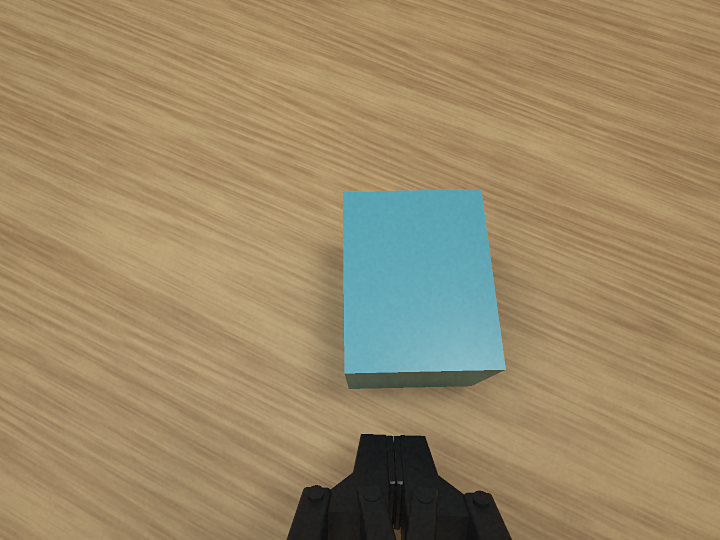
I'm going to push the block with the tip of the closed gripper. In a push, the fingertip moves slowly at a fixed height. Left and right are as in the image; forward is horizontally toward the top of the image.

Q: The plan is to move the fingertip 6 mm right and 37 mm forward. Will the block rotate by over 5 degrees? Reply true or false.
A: false

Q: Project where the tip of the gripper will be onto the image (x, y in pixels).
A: [405, 347]

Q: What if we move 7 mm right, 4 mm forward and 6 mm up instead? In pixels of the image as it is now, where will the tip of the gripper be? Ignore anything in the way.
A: [413, 443]

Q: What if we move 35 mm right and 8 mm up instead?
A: [503, 458]
